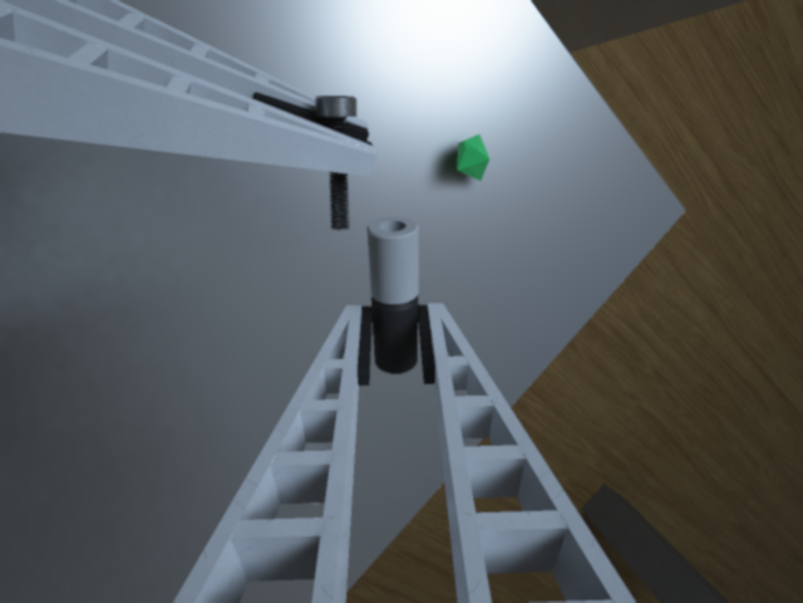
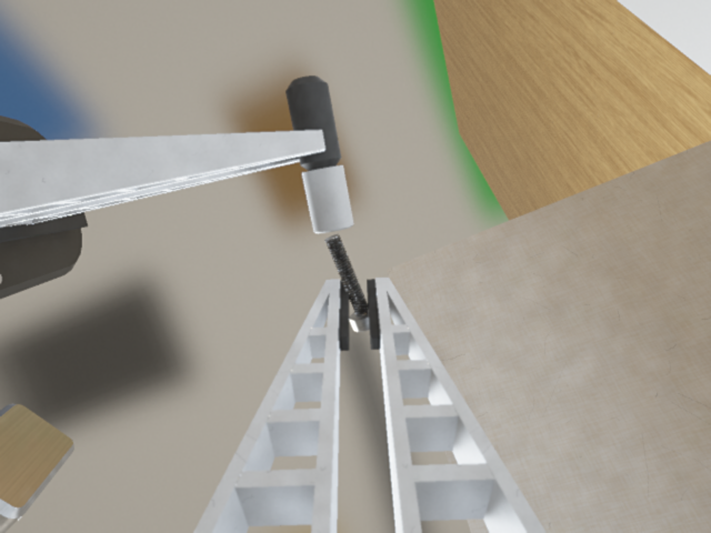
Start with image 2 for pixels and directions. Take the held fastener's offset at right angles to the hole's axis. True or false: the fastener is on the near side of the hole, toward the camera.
True
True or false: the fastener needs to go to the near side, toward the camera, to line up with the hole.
False
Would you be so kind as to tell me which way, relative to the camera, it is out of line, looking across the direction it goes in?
Toward the camera
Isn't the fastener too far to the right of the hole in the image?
No
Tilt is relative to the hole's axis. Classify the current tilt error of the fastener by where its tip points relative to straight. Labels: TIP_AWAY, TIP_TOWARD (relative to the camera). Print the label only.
TIP_TOWARD
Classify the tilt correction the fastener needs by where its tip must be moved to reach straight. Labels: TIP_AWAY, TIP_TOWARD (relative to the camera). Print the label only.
TIP_AWAY
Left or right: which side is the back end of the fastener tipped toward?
Right
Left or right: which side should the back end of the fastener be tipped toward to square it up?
Left
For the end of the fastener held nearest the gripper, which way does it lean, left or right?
right
